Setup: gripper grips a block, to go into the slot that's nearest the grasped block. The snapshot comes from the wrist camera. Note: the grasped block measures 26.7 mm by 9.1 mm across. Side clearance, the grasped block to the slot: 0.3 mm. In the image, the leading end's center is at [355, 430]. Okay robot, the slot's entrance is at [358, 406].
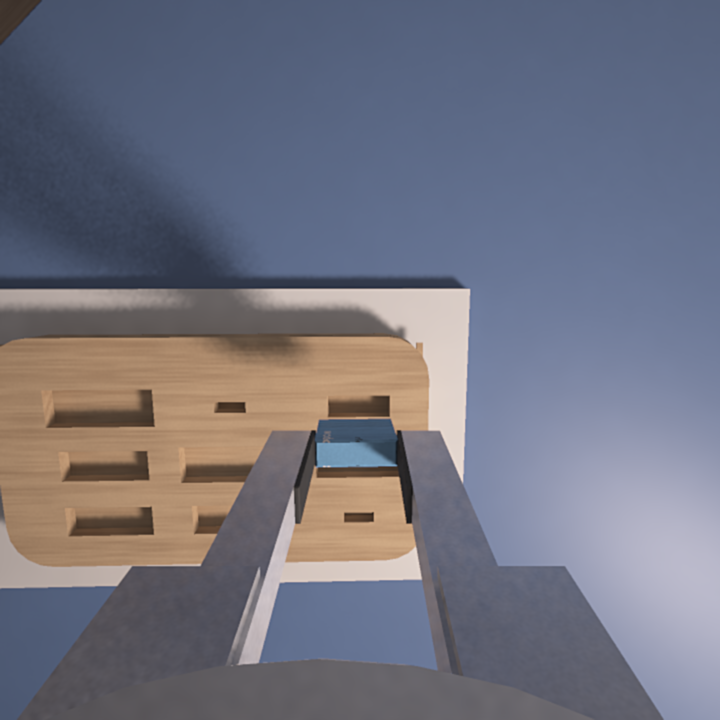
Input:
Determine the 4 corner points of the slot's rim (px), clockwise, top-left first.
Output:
[327, 395], [389, 395], [389, 416], [327, 417]
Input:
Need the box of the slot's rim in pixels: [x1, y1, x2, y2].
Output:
[327, 395, 389, 417]
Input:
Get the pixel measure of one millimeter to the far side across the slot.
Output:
2.2
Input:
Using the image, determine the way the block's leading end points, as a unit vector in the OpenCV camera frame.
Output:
[-0.04, -0.17, 0.98]
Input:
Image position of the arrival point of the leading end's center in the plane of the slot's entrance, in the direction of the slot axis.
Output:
[354, 408]
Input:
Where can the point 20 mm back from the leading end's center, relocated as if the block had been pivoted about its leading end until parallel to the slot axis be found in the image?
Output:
[355, 449]
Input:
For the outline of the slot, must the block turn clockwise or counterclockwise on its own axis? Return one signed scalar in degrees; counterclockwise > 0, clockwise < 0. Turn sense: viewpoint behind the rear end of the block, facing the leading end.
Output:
0.0
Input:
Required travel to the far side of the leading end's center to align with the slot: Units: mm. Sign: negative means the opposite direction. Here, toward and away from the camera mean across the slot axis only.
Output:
-1
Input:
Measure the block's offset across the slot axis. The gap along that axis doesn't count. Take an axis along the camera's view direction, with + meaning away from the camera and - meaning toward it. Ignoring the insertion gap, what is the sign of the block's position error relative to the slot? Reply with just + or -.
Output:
+
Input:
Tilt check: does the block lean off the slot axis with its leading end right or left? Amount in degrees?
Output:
Left, 0.5°
